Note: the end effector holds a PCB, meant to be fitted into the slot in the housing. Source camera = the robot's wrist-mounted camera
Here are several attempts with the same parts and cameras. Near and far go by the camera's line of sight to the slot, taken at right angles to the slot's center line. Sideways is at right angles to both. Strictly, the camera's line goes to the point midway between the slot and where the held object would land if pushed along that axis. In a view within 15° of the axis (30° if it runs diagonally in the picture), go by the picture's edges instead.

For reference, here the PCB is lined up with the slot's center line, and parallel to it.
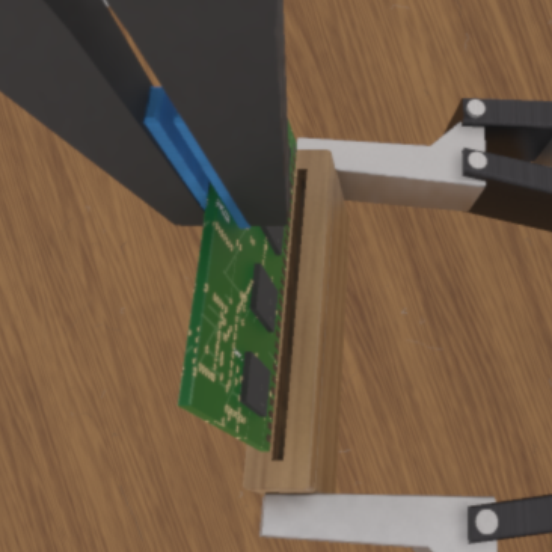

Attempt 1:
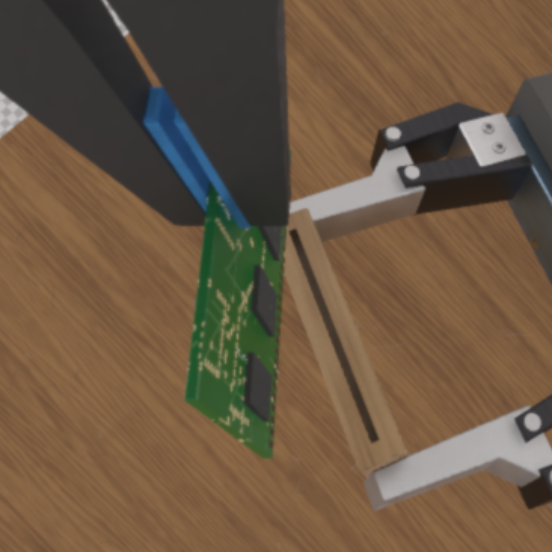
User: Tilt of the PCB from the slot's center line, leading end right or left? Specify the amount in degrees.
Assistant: 1° left
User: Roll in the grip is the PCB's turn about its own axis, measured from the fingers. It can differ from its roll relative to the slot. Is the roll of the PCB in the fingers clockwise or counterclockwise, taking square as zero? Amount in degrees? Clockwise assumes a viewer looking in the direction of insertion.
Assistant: 2° counterclockwise
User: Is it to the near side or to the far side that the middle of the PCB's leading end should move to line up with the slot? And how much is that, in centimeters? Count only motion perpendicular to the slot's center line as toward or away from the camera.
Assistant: 0.5 cm to the far side
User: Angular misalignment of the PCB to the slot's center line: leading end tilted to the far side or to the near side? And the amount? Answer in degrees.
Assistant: 2° to the near side
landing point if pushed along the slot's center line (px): (319, 357)
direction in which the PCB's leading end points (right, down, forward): [-0.01, 0.46, 0.89]

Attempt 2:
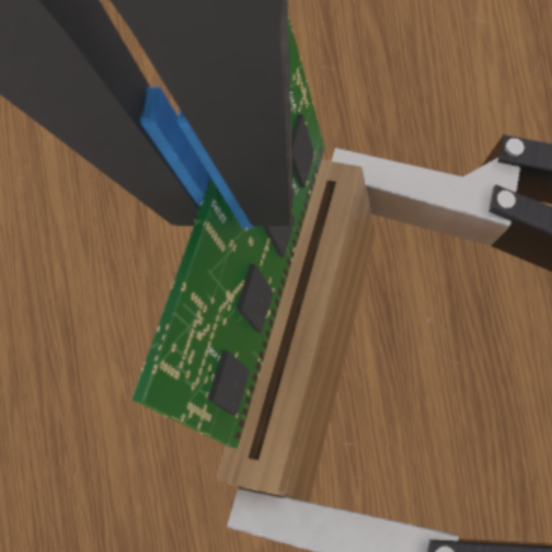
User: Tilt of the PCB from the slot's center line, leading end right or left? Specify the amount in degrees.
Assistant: 0°
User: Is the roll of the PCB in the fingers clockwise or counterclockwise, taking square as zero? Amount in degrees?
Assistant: 11° clockwise
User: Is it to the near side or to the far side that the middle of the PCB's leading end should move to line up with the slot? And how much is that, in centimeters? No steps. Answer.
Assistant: 0.0 cm
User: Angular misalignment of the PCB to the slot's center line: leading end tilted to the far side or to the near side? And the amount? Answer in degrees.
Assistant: 0°
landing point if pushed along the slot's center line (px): (295, 309)
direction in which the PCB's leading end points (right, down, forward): [0.00, 0.42, 0.91]

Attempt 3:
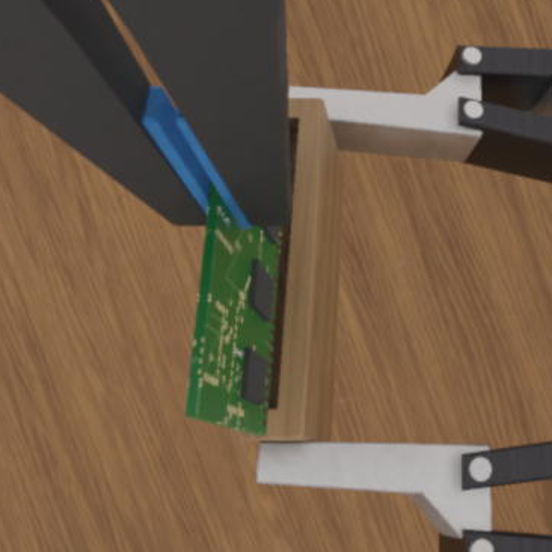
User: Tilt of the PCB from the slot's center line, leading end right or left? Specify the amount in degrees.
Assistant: 2° left
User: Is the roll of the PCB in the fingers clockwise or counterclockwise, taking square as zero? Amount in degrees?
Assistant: 0°
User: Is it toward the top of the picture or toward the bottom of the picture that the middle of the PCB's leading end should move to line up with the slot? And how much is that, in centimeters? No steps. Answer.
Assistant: 0.5 cm up
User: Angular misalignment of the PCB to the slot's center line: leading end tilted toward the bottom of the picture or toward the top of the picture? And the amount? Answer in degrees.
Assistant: 1° up
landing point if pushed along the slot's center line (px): (280, 278)
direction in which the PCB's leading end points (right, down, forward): [-0.03, 0.35, 0.94]

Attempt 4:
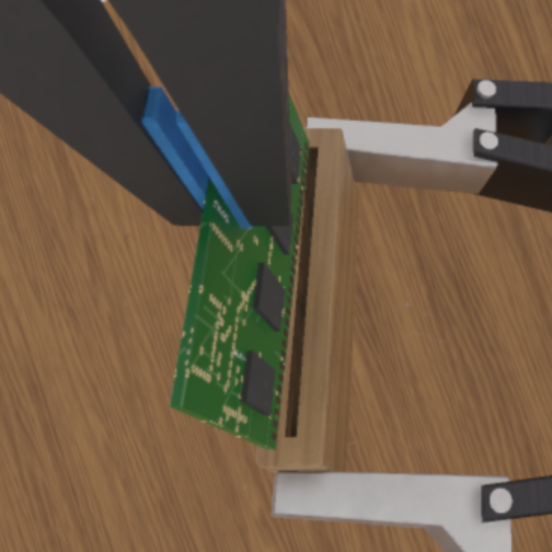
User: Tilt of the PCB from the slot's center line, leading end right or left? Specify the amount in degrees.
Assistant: 2° right
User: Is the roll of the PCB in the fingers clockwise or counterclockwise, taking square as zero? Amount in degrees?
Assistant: 2° clockwise
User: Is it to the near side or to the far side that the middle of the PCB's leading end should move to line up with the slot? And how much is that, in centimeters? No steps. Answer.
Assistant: 0.3 cm to the far side
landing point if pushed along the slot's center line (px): (297, 296)
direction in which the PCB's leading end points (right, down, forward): [0.04, 0.42, 0.91]

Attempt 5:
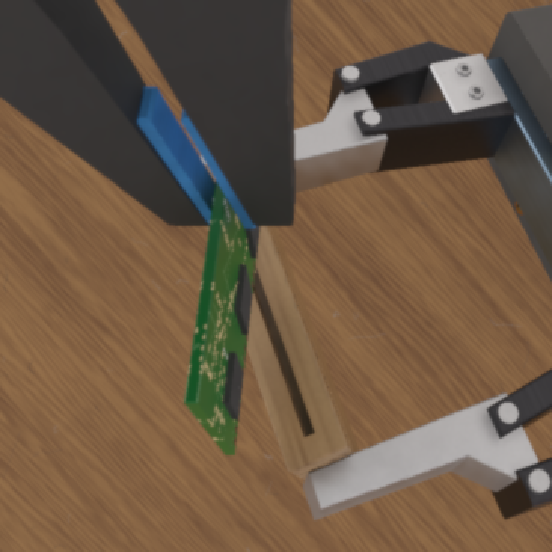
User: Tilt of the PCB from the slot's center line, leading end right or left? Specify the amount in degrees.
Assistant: 8° left
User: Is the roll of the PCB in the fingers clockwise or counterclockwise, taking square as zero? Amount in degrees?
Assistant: 0°
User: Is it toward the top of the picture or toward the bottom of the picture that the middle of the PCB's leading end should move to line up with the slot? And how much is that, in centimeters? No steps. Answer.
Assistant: 0.3 cm up
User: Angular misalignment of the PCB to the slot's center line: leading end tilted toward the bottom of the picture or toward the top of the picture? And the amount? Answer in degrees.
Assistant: 1° down
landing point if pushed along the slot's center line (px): (267, 312)
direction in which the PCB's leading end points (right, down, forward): [-0.14, 0.44, 0.89]

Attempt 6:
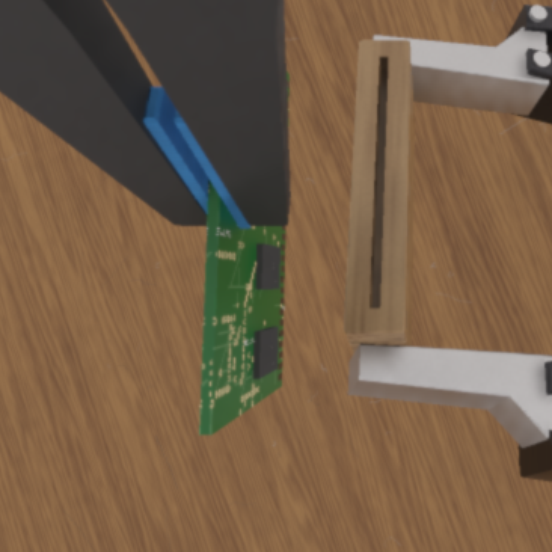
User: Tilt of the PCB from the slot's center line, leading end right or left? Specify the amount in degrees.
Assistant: 5° right
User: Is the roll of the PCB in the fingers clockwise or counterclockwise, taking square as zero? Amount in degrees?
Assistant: 0°
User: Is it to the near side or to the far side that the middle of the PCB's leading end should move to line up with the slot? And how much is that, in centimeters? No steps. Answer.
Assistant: 1.1 cm to the far side
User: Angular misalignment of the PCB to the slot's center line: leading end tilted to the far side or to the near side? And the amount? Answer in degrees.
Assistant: 18° to the far side
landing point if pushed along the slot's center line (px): (292, 248)
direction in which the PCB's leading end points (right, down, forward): [-0.01, 0.12, 0.99]

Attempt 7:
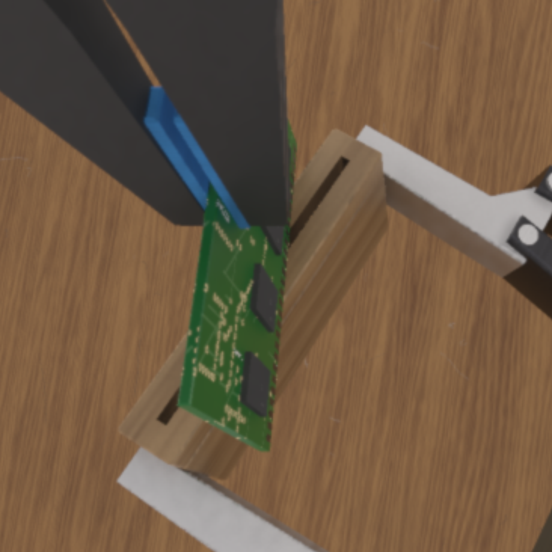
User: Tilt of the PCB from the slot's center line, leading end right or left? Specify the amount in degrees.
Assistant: 1° right
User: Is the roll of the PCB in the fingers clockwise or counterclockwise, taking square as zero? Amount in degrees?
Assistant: 0°
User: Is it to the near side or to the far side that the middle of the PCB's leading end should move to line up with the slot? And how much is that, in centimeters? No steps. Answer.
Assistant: 0.3 cm to the far side
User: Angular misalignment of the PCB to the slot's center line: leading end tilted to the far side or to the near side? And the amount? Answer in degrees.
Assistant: 1° to the near side
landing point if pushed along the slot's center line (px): (281, 287)
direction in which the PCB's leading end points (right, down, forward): [0.00, 0.42, 0.91]
